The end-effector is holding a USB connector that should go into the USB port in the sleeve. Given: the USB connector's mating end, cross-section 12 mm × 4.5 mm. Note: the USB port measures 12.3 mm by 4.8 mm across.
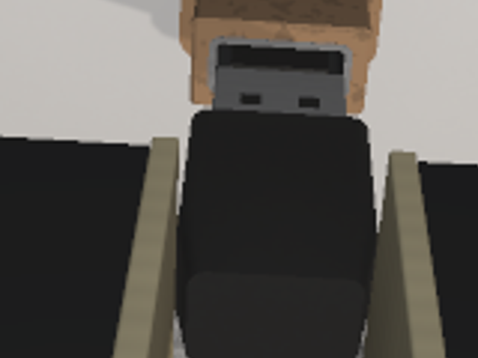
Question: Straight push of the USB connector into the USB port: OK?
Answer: Yes. It's lined up and straight, so push it straight in.
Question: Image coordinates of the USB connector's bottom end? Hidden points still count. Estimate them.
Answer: [279, 90]
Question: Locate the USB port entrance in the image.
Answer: [279, 69]
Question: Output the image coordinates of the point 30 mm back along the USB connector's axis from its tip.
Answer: [274, 294]
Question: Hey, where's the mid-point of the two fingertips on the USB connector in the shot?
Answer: [275, 257]
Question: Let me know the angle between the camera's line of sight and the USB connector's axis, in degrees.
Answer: 30.3°
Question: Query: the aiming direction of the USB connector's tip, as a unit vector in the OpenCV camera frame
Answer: [-0.03, -0.51, 0.86]
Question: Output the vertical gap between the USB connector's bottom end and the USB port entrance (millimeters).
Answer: 3.9 mm
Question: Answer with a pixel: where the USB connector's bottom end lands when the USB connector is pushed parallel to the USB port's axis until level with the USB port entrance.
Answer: [279, 70]
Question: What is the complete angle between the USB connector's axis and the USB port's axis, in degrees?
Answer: 0.0°
